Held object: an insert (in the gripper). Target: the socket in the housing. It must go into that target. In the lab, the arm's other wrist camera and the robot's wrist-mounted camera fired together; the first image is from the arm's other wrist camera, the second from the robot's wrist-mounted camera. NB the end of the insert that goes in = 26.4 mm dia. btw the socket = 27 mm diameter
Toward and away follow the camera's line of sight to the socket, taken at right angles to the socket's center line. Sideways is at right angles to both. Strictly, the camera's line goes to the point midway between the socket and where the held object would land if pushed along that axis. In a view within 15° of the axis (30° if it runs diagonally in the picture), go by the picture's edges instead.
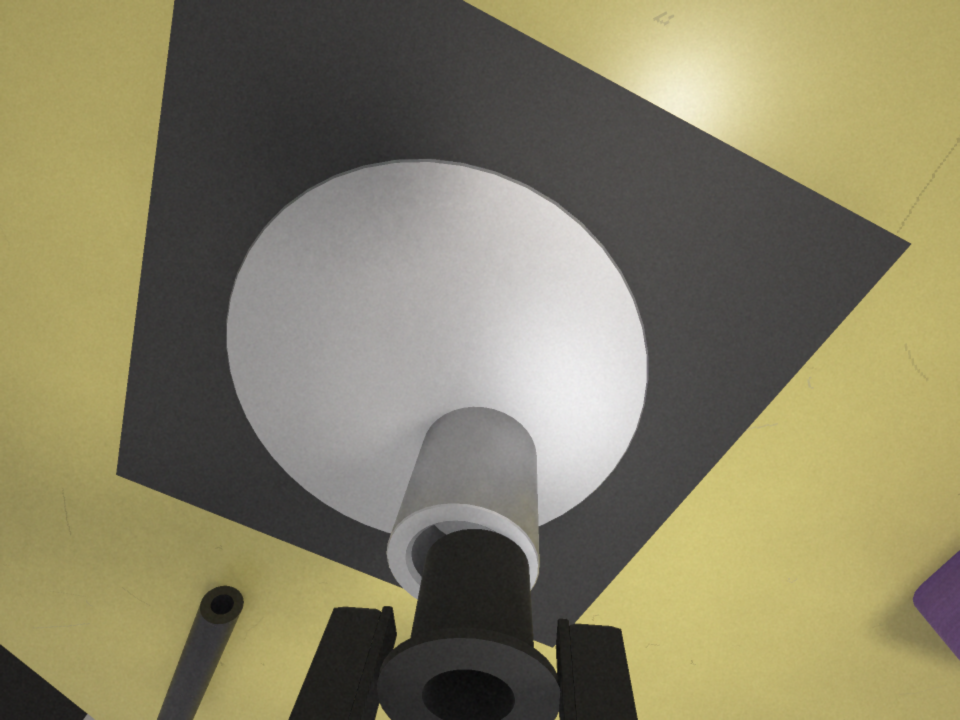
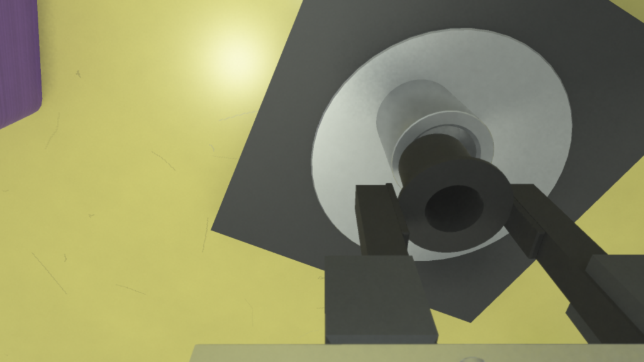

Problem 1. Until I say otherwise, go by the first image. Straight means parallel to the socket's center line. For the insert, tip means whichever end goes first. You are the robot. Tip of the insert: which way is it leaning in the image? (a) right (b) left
b
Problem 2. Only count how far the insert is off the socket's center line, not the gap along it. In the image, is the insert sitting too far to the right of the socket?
Yes
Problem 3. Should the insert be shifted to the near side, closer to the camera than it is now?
No
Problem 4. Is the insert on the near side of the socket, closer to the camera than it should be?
Yes
